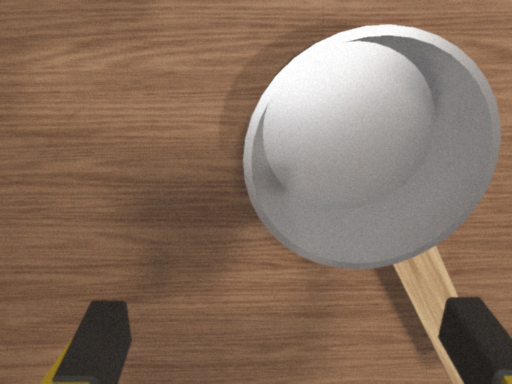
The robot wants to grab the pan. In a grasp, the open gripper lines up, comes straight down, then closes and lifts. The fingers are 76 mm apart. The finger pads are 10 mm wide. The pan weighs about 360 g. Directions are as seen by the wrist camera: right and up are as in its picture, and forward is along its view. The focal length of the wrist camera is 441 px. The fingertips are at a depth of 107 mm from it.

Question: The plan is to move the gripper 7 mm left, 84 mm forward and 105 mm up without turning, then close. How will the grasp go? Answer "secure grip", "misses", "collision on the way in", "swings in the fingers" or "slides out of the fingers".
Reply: collision on the way in

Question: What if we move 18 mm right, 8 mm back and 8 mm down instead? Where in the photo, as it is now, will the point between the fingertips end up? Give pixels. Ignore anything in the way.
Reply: (368, 363)

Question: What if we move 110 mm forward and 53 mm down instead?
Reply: (271, 362)

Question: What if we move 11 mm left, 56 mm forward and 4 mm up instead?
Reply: (246, 264)

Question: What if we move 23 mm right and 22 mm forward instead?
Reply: (358, 297)

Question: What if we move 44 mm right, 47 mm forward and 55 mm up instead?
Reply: (403, 124)
